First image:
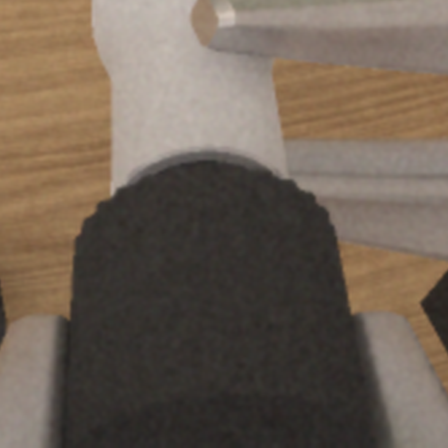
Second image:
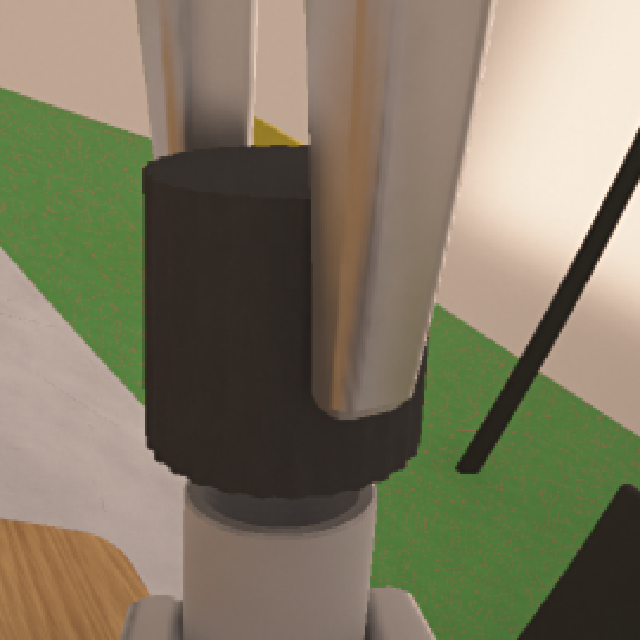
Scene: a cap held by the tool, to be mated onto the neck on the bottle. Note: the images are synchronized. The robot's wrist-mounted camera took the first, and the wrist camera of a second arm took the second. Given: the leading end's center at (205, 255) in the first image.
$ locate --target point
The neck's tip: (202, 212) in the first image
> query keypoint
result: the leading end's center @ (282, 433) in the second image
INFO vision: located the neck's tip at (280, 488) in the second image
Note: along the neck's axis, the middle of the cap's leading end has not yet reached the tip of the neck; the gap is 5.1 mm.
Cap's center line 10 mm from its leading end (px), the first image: (211, 347)
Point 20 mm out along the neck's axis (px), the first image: (215, 397)
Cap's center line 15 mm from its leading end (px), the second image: (288, 257)
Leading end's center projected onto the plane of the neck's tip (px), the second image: (280, 488)
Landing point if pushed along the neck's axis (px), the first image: (202, 212)
